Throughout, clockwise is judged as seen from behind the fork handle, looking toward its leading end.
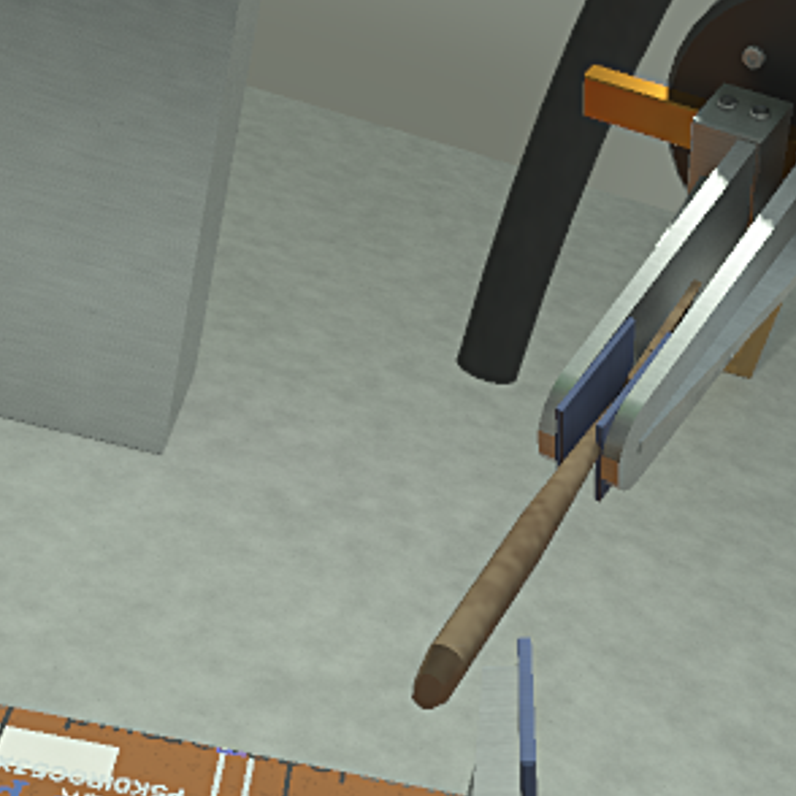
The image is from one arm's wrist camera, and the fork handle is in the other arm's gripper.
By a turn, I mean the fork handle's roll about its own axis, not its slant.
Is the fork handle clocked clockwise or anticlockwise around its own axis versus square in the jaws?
Anticlockwise

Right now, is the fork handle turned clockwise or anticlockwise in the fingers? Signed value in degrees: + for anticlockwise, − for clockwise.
16

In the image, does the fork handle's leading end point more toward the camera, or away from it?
Toward
